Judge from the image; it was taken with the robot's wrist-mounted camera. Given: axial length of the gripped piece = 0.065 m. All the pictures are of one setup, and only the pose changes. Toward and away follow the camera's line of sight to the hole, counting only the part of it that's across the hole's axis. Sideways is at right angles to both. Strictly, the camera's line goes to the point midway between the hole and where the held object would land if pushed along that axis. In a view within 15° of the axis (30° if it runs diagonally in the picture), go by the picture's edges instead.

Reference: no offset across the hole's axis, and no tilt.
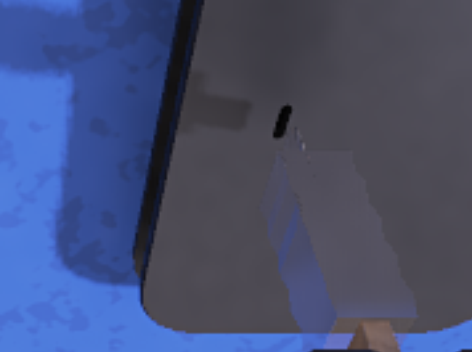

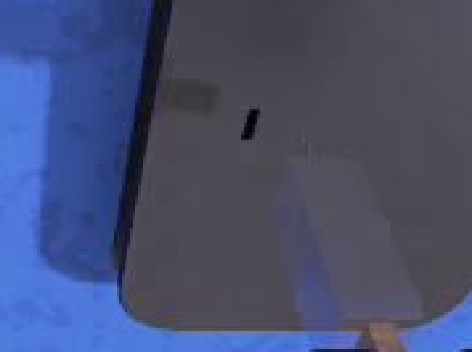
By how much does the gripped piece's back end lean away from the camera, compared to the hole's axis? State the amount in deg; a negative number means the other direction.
-2
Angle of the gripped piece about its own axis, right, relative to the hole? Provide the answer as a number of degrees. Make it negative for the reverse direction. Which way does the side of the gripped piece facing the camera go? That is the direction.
0
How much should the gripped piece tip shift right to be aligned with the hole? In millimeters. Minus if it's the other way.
-4.6

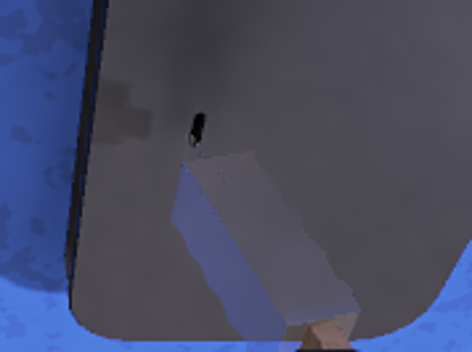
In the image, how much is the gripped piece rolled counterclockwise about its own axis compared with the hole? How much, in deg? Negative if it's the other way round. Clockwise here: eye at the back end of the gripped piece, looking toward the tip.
0
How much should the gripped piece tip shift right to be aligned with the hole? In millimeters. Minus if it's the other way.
1.9

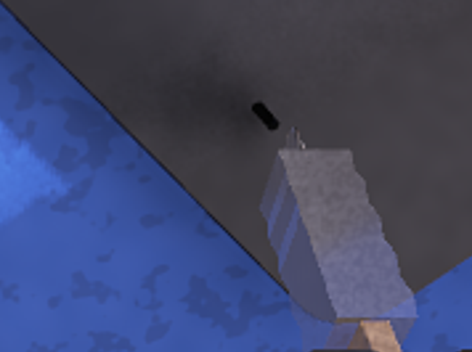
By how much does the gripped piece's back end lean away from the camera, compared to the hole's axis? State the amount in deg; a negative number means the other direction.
5
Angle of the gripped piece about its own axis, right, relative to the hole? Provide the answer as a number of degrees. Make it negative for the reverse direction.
44
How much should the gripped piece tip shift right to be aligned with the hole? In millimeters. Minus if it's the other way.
-0.4

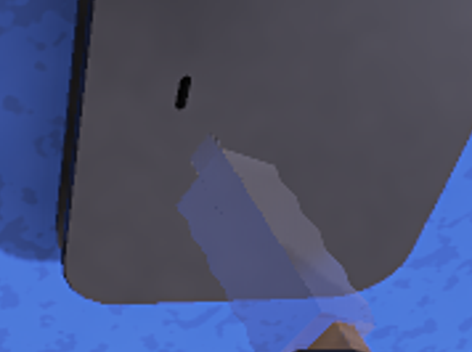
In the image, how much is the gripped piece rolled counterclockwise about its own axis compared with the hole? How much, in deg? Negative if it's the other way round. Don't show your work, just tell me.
-26
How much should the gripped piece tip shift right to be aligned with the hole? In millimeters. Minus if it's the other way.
0.0

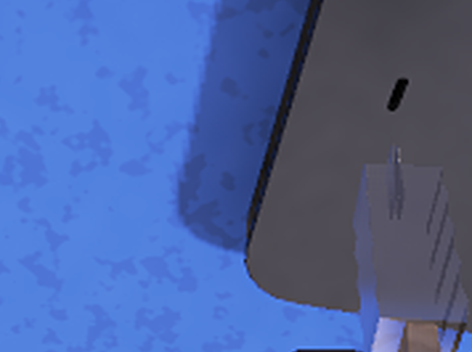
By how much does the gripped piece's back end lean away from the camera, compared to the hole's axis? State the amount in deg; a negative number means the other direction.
0
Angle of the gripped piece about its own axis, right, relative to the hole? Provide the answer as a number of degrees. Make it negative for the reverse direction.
-9
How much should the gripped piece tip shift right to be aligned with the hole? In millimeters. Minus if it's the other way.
1.7
